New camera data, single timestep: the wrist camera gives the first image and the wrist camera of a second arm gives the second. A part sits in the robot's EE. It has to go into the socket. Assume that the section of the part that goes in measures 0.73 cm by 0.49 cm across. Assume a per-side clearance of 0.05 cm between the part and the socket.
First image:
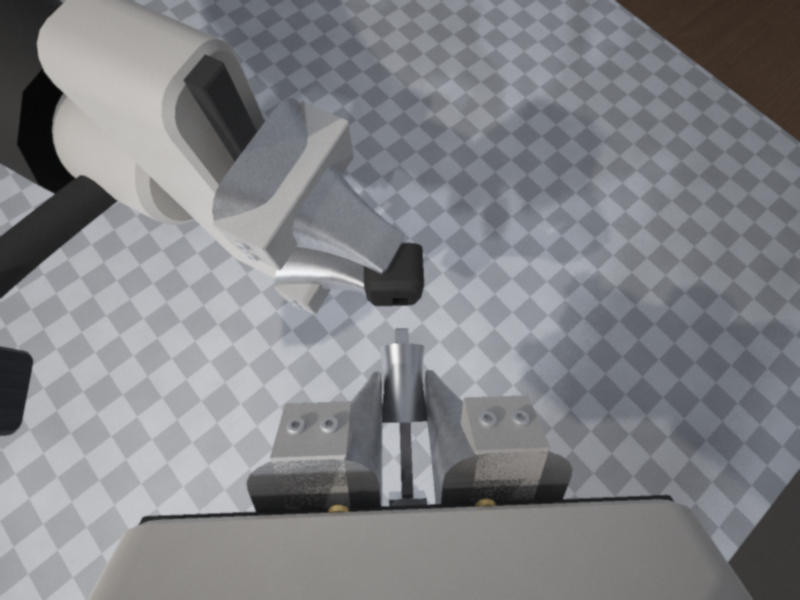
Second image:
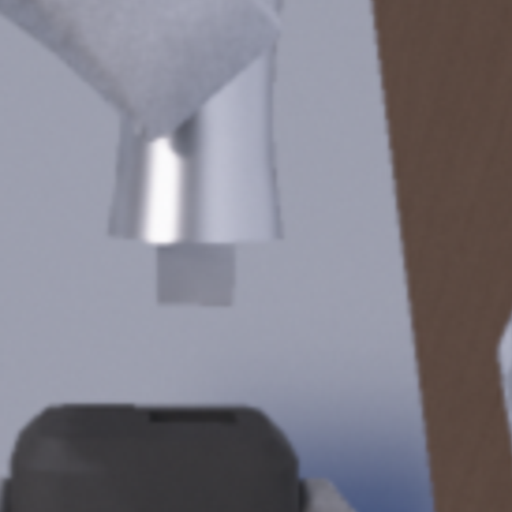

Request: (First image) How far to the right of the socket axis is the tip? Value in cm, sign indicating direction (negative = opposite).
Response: 0.00
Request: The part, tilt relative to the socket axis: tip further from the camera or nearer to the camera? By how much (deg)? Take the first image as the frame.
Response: 0°
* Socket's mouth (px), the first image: [400, 301]
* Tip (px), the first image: [401, 330]
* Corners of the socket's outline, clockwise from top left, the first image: [392, 298], [408, 297], [407, 303], [392, 304]
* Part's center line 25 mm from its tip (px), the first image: [403, 400]
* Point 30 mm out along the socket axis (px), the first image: [403, 383]
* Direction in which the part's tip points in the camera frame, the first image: [-0.03, -0.96, 0.28]
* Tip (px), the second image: [194, 302]
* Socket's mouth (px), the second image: [192, 416]
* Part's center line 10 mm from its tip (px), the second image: [195, 197]
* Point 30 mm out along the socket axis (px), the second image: [196, 103]
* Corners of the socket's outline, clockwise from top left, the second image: [148, 410], [233, 410], [238, 423], [149, 422]
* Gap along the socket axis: 1.10 cm
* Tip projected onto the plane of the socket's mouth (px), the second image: [192, 416]
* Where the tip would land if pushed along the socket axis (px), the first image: [400, 301]
